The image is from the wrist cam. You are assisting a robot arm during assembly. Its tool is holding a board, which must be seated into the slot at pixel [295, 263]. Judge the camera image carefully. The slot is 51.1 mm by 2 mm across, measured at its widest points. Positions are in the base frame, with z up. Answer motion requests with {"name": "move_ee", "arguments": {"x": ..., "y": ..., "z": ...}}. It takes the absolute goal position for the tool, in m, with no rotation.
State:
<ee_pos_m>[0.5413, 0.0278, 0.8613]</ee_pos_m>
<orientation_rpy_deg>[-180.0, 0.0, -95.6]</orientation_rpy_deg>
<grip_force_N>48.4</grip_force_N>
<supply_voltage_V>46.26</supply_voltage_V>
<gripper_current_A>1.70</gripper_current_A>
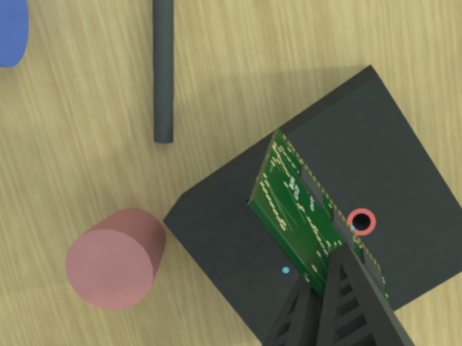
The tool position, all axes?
[0.5413, 0.0278, 0.8613]
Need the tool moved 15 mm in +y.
{"name": "move_ee", "arguments": {"x": 0.5413, "y": 0.0428, "z": 0.8613}}
